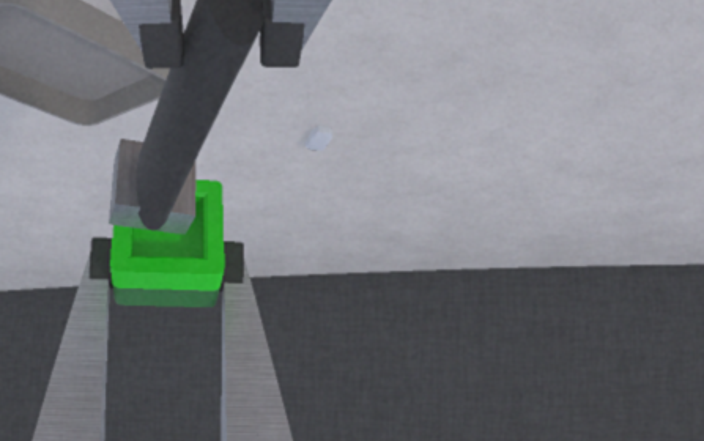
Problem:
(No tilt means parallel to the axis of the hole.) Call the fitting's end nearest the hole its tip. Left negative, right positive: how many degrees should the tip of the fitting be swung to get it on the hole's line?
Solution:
12.1°
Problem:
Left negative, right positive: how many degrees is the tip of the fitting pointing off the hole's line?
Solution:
-12.1°
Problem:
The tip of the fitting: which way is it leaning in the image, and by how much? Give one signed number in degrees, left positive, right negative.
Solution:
12.1°
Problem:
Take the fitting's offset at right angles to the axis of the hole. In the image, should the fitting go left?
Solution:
No
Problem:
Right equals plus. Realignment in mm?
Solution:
6.3 mm
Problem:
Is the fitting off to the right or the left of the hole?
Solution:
It's off to the left.
